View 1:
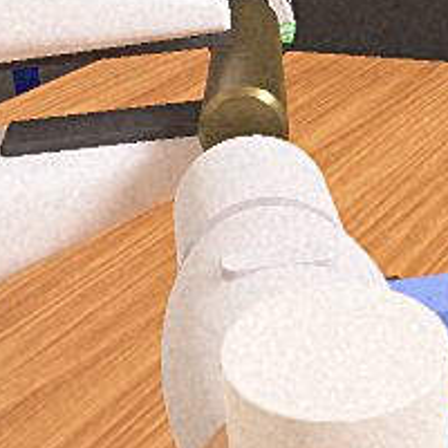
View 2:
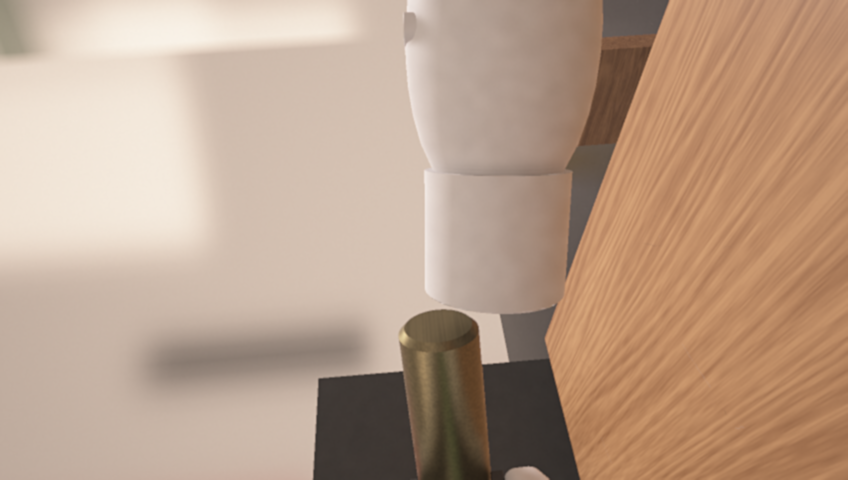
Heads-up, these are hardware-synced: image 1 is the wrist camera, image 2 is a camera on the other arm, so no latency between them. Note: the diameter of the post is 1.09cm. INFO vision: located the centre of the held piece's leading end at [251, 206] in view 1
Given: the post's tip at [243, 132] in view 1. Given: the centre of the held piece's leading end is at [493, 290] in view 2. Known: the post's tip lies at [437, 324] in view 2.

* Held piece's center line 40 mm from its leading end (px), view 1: [302, 428]
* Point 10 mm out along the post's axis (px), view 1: [242, 159]
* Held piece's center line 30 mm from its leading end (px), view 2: [500, 48]
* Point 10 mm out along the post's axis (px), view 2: [430, 255]
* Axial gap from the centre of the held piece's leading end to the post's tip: 4.1 mm
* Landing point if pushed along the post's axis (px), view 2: [495, 317]
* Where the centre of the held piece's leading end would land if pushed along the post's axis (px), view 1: [251, 194]
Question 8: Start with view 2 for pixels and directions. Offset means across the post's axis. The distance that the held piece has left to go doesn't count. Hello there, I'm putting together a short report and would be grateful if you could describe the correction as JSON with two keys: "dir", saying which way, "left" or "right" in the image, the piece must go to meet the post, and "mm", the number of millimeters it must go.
{"dir": "left", "mm": 7.7}
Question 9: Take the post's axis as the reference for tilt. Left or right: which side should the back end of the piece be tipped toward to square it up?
Left
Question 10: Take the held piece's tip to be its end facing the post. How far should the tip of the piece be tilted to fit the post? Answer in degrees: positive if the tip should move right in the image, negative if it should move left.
+6°
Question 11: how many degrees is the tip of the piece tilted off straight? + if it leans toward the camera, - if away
+6°
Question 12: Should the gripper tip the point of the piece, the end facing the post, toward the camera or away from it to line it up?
Away from it
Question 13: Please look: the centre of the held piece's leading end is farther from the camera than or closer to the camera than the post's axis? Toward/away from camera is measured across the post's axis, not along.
Farther
